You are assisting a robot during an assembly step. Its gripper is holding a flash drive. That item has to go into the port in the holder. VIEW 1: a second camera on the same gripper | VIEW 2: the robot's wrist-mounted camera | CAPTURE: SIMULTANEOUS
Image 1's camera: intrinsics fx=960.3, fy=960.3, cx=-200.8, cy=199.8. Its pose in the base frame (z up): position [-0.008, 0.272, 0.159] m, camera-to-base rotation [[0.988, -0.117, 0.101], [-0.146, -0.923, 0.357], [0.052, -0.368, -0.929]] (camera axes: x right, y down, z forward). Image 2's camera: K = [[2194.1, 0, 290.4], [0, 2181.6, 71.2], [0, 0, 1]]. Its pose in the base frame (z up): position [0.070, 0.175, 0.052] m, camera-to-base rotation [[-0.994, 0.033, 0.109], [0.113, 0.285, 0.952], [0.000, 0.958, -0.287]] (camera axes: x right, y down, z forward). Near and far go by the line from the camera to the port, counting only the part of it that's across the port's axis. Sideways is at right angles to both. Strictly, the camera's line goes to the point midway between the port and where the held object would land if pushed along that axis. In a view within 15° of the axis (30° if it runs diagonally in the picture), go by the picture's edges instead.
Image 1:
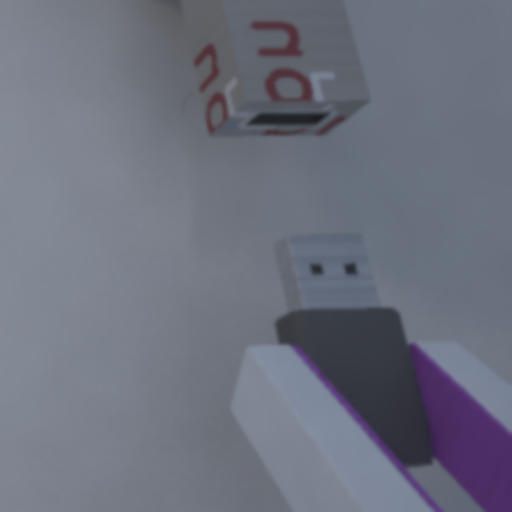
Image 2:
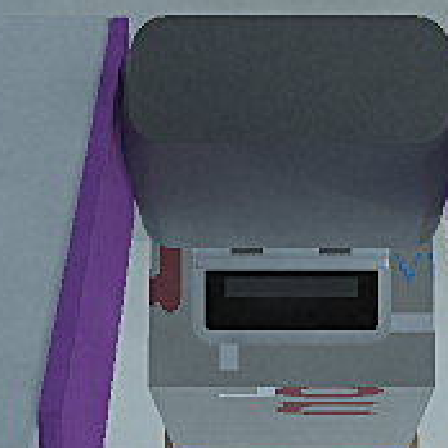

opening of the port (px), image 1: (287, 119)
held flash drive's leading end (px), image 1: (316, 238)
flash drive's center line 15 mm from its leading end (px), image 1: (339, 333)
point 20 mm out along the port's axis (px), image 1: (315, 235)
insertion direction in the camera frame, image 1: [-0.03, -0.93, 0.37]
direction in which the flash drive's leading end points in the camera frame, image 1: [-0.03, -0.93, 0.36]
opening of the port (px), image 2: (291, 297)
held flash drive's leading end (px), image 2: (290, 235)
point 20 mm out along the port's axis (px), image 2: (291, 237)
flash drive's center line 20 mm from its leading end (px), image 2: (290, 155)
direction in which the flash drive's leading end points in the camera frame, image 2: [0.00, 0.29, 0.96]
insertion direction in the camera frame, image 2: [0.00, 0.29, 0.96]
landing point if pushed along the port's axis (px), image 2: (290, 297)
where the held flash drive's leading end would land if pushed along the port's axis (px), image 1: (287, 119)
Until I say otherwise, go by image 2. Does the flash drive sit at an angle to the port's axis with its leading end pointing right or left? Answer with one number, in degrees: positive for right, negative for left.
0
